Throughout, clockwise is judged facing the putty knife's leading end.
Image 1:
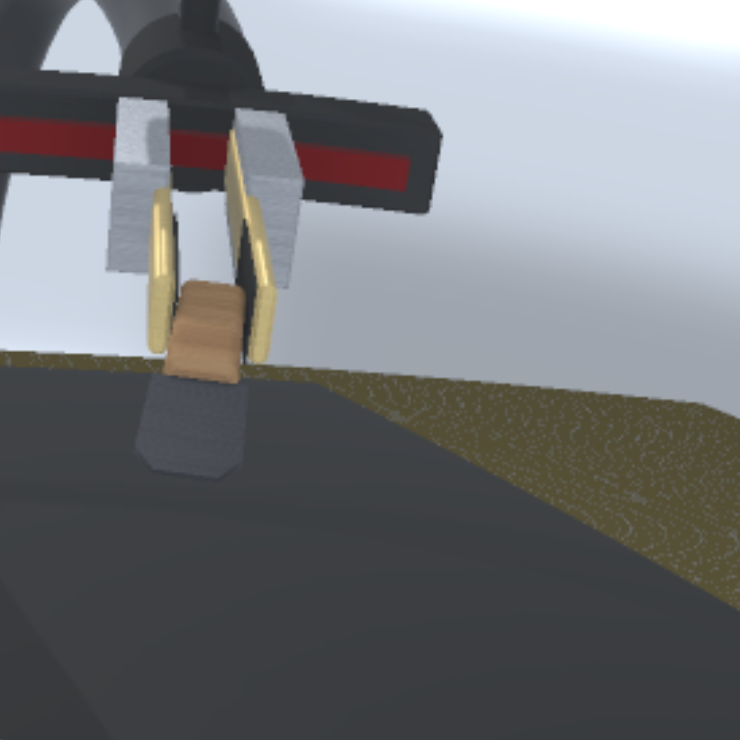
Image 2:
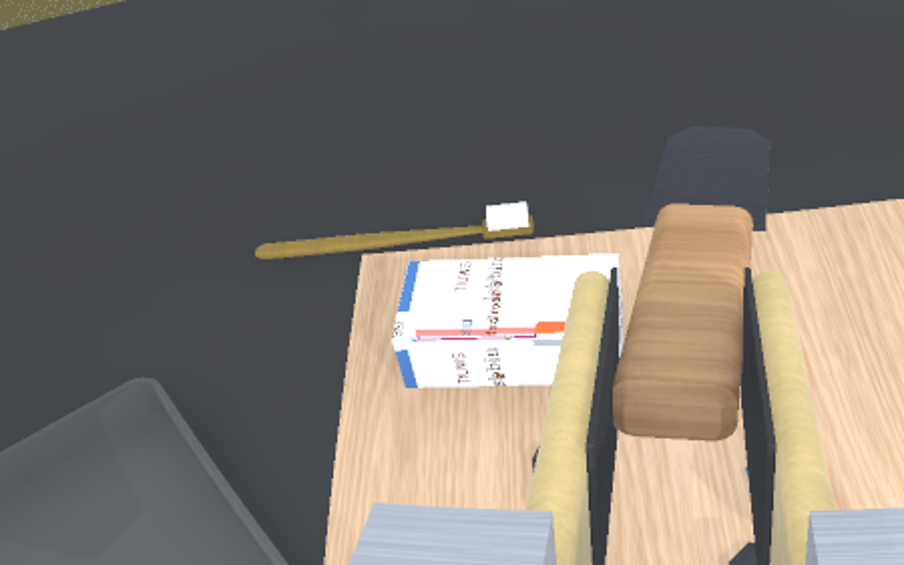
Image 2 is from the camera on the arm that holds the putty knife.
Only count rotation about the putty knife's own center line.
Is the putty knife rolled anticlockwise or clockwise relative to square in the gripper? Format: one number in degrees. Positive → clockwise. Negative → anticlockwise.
0
